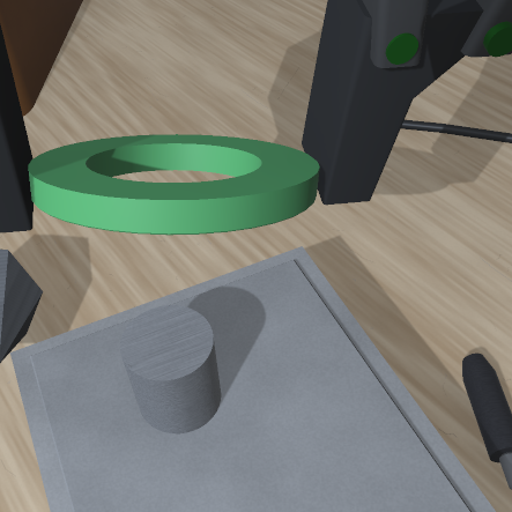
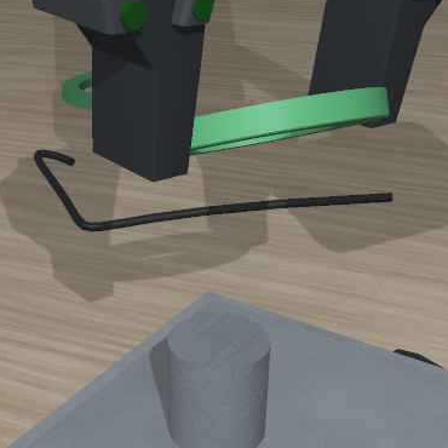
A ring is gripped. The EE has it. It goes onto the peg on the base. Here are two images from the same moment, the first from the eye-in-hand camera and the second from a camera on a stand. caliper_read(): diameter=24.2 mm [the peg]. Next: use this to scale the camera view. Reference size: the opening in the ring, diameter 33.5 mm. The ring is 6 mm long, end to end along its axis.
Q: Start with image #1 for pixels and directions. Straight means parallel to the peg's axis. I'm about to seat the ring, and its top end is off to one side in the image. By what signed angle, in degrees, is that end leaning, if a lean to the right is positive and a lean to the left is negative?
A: 10°
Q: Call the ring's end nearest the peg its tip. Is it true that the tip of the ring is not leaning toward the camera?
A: No
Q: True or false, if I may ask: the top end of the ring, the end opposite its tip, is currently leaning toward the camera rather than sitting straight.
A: False
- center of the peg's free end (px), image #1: (166, 341)
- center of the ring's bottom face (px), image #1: (173, 190)
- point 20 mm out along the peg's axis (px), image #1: (154, 289)
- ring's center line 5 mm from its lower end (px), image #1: (173, 164)
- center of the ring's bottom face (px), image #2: (254, 141)
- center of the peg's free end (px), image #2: (218, 339)
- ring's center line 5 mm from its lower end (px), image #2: (251, 117)
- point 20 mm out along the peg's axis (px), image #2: (220, 266)
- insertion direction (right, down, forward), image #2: [0.08, 0.84, 0.54]
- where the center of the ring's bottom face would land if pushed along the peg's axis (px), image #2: (245, 328)
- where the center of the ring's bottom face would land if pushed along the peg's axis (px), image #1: (198, 338)
